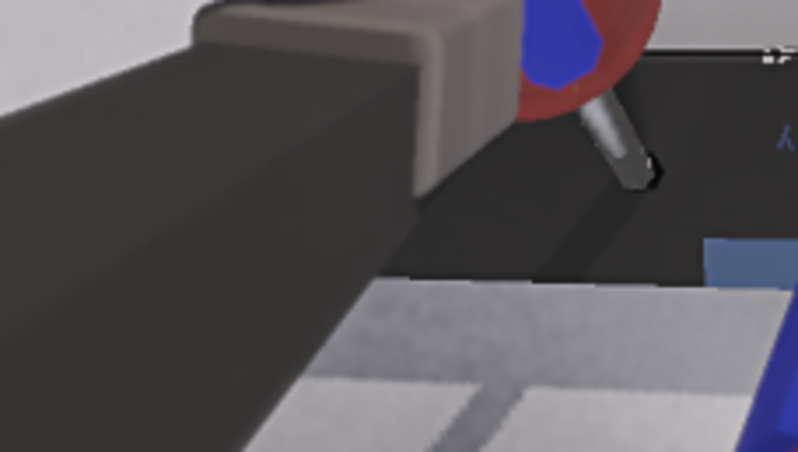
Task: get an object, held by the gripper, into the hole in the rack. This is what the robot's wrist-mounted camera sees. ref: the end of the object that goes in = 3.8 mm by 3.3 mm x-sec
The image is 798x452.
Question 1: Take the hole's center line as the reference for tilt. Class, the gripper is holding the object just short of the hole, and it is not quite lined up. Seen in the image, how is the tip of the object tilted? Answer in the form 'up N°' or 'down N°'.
down 32°

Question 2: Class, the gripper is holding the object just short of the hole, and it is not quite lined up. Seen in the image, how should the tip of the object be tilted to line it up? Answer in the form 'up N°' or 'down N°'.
up 32°

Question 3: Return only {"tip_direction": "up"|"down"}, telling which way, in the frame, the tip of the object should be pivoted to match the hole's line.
{"tip_direction": "up"}
